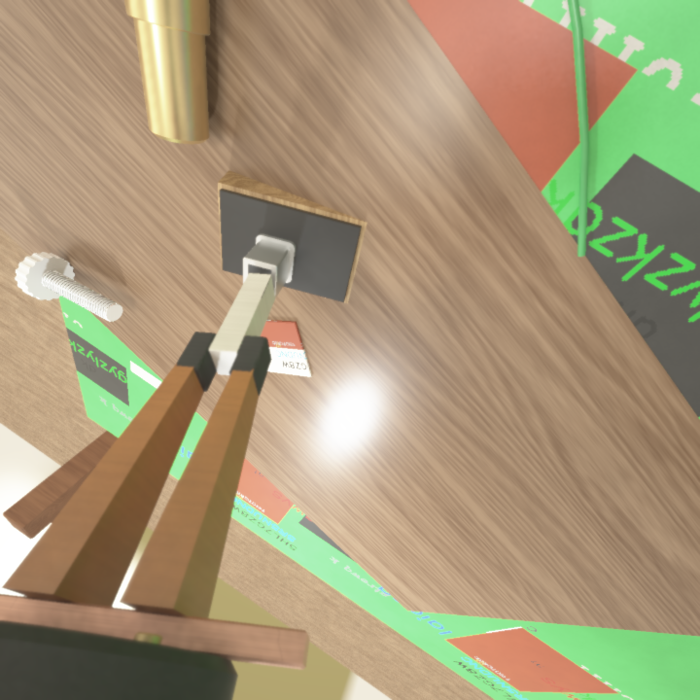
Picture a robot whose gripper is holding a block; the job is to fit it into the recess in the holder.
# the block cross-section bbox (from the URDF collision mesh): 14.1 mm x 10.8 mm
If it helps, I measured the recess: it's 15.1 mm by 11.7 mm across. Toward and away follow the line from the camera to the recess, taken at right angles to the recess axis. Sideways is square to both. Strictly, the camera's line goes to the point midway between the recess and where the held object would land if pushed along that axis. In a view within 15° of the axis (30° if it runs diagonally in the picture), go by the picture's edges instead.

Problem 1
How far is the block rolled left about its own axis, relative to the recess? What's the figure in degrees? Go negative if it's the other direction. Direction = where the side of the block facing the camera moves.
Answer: 10
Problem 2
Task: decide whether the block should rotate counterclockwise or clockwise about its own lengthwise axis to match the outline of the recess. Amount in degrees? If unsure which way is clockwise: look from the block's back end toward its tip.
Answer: clockwise, 10°
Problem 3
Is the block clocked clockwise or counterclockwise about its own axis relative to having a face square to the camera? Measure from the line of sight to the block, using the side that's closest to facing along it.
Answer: counterclockwise
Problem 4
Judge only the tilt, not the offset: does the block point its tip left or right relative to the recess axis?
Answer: left
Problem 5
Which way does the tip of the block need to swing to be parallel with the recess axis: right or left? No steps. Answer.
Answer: right
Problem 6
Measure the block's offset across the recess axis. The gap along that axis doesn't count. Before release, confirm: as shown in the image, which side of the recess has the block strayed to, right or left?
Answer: Right
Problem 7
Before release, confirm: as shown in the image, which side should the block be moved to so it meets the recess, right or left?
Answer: Left
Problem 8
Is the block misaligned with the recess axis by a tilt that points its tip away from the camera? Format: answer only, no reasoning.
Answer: no
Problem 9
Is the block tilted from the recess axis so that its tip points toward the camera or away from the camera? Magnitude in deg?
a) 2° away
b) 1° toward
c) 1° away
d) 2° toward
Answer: d
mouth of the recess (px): [259, 280]
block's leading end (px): [262, 285]
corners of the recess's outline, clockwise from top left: [247, 263], [271, 269], [270, 296], [247, 290]
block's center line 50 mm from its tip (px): [228, 360]
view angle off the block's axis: 40°
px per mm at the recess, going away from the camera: 1.6
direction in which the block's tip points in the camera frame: [0.09, -0.71, 0.70]
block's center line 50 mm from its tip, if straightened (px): [217, 350]
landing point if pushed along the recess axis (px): [264, 283]
